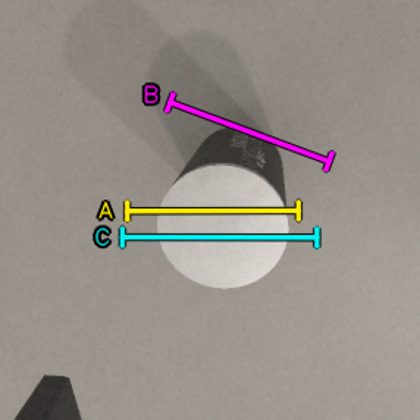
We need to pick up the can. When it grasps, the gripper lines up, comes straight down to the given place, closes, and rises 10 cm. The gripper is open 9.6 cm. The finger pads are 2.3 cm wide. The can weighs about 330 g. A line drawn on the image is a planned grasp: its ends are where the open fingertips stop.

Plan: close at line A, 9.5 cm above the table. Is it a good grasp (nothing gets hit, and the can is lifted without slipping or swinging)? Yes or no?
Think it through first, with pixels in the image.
Open fingertips: (127, 211) and (298, 210)
Way in: clear.
The fingers overlap it by 2.7 cm from their tips.
Width at the pads: 6.6 cm
Once gripped, the pads press on it head-on.
Weight: about 330 g
Center of mass: (231, 193), 0.1 cm horizontally from the middle of where it's gripped
The pads can hold that.
Answer: Yes
